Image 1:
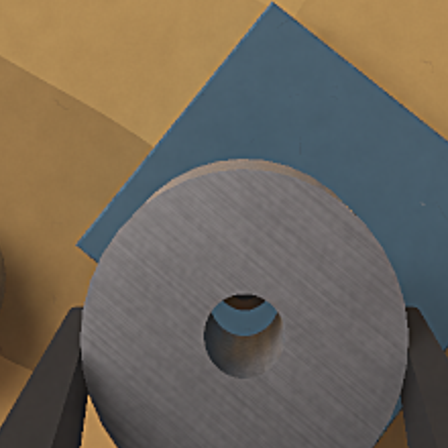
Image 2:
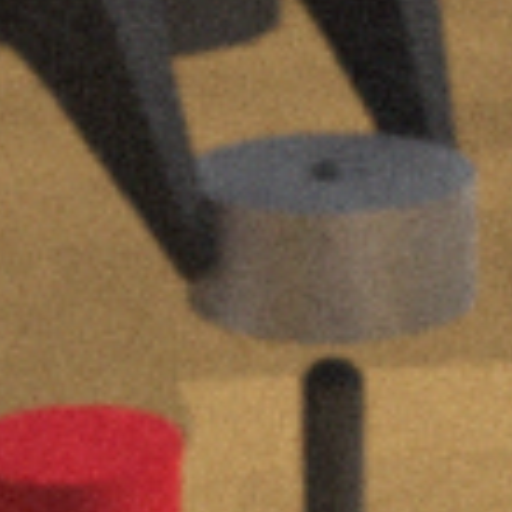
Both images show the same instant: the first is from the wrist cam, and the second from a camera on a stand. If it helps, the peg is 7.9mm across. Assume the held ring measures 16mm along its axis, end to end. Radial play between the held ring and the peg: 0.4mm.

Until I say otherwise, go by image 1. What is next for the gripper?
It's lined up and straight, so slide it straight on.
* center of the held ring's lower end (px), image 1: (244, 299)
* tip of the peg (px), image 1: (244, 283)
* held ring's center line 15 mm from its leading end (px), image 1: (244, 333)
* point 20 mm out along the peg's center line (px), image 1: (244, 324)
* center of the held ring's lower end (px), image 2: (331, 296)
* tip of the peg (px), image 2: (332, 362)
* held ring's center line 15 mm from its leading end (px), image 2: (329, 177)
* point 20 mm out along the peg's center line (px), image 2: (330, 204)
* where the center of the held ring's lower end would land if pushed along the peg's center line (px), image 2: (331, 362)
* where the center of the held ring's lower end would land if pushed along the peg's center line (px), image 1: (244, 285)
